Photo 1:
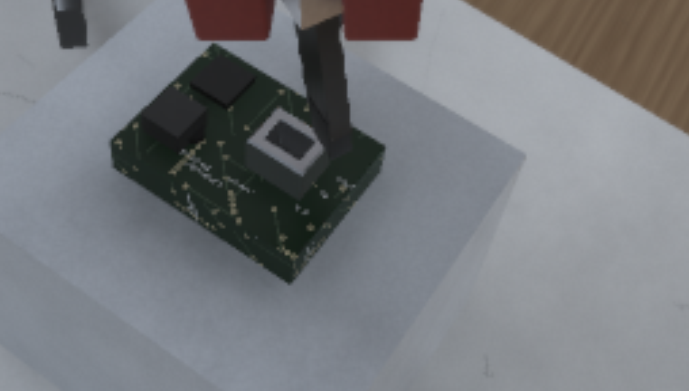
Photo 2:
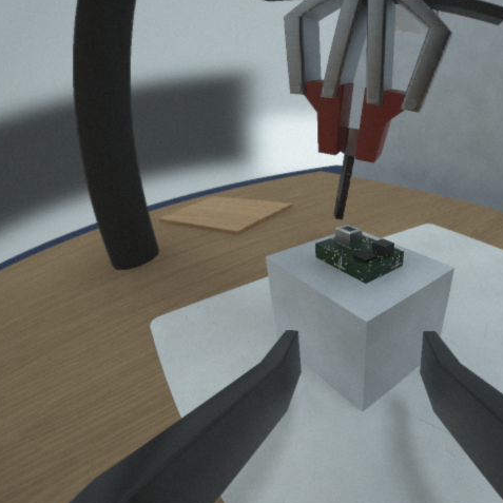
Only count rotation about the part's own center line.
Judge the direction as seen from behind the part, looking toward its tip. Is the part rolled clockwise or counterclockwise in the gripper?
counterclockwise
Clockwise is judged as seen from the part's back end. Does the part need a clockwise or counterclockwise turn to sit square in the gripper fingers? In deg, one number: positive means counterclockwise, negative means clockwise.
-30
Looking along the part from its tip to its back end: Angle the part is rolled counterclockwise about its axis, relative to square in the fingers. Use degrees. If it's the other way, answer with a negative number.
-30
